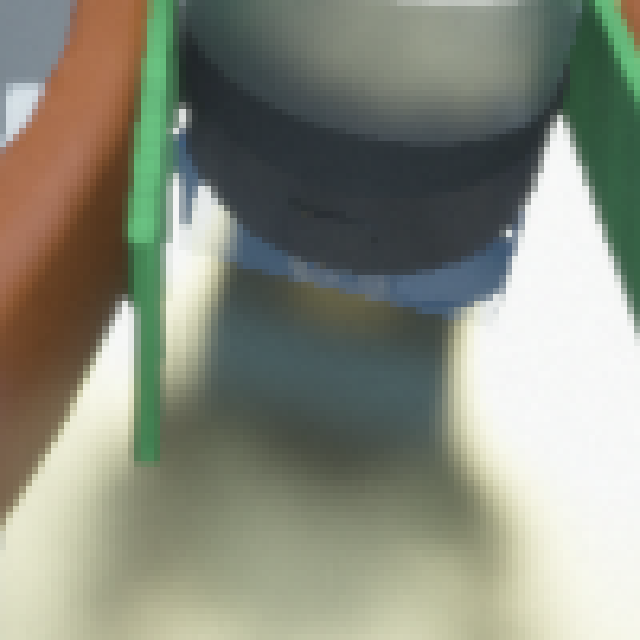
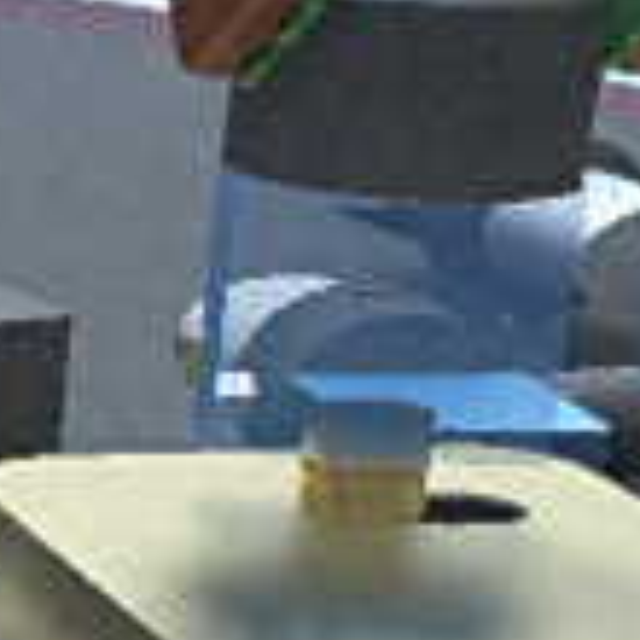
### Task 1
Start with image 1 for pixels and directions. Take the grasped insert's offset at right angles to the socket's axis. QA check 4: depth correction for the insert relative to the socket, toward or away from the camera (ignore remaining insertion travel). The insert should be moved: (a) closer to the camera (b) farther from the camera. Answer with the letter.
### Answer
b

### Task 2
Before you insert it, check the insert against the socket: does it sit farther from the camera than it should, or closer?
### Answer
Closer

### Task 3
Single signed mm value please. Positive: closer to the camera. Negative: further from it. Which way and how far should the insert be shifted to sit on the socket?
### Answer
-2.4

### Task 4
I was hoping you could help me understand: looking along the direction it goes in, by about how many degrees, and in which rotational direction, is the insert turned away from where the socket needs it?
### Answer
14° clockwise

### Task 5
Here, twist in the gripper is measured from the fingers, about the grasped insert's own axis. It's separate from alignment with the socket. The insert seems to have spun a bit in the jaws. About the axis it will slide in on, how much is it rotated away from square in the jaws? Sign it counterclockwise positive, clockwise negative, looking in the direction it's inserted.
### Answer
-14°

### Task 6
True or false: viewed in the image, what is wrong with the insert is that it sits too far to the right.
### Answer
False
